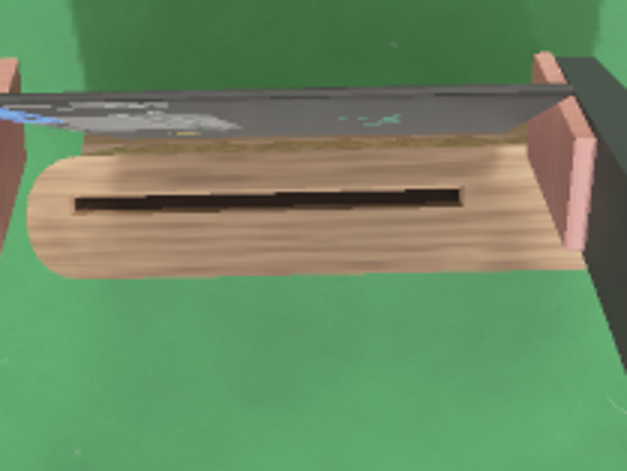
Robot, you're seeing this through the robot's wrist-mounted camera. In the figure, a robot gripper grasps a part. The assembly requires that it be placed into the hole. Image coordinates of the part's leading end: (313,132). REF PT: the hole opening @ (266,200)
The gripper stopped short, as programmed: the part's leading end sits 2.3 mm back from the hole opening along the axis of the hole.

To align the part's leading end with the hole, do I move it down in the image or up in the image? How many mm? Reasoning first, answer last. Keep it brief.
Leading end at (313,132), hole at (266,200)
Gap along the axis ≈ 2.3 mm
Pushed straight in, it lands at (313,132)
Its miss has a component of 67.9 px up in the image
Scale that way ≈ 7.02 px/mm
Offset = 67.9 / 7.02 = 9.7 mm
Final answer: 9.7 mm down
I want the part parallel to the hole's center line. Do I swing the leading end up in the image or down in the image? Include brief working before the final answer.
Leading end at (313,132)
50 mm back along its center line: (281,115)
If it were straight, that would be at (301,144)
The difference has a component of 29.1 px up in the image
At about 9.38 px/mm, that's 29.1 / 9.38 = 3.1 mm
Its tail end leans asin(3.1 / 50) = 4° that way, so its leading end points down in the image
Final answer: up
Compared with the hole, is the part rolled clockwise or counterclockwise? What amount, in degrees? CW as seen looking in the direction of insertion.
1° clockwise
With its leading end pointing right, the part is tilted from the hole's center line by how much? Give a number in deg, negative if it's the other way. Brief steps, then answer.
Leading end at (313,132)
50 mm back along its center line: (281,115)
If it were straight, that would be at (301,144)
The difference has a component of 20.3 px left
At about 9.37 px/mm, that's 20.3 / 9.37 = 2.2 mm
Its tail end leans asin(2.2 / 50) = 3° that way, so its leading end points right
Final answer: +3
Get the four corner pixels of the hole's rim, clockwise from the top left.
(77,197), (457,188), (457,202), (77,211)
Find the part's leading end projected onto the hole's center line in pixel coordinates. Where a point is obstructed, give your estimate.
(265,201)
